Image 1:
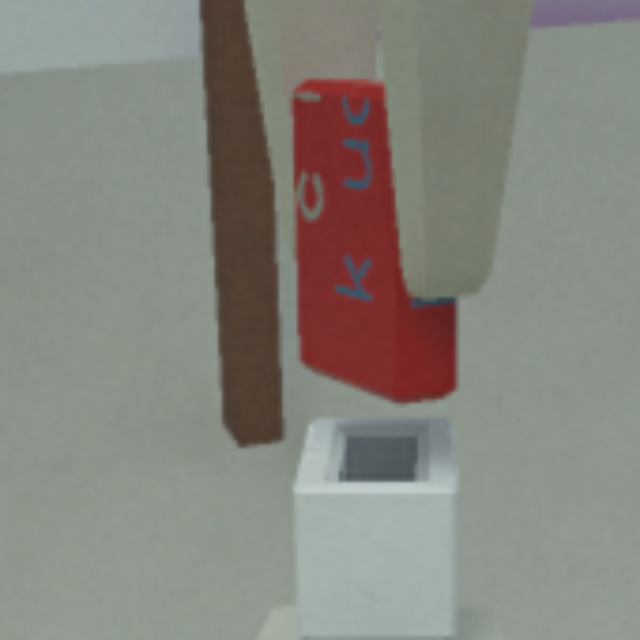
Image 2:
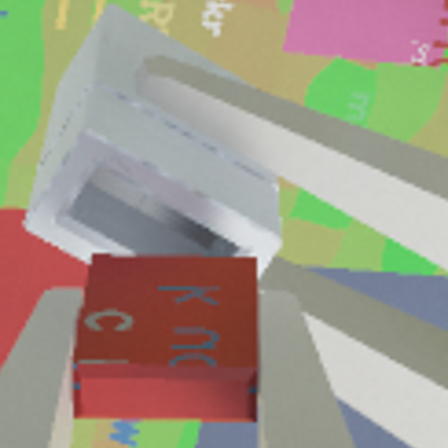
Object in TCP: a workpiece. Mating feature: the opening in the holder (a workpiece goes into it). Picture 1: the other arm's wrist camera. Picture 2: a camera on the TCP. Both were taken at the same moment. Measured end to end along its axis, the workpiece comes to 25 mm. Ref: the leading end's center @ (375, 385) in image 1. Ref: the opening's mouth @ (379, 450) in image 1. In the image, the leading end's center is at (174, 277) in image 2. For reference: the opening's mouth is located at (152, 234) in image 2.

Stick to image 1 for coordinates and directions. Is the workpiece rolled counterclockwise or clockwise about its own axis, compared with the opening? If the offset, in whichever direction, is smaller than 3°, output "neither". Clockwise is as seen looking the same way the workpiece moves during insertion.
Counterclockwise
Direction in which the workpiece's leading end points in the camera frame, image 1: [0.00, 0.93, 0.36]
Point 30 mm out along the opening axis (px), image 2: (140, 373)
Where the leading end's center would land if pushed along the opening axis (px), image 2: (176, 249)
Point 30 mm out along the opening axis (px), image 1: (375, 104)
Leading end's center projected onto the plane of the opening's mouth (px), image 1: (376, 459)
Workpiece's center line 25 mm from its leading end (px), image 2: (164, 397)
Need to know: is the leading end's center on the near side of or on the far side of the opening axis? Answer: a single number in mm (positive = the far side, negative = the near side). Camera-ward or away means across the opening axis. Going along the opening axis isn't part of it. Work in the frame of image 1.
-3
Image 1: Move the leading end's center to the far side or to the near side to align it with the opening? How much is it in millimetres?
Far side, 3 mm
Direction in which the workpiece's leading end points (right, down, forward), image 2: [0.04, -0.47, 0.88]
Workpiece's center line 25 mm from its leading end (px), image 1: (372, 85)
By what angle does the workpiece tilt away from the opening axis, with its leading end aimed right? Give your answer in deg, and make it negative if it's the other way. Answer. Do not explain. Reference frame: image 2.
1
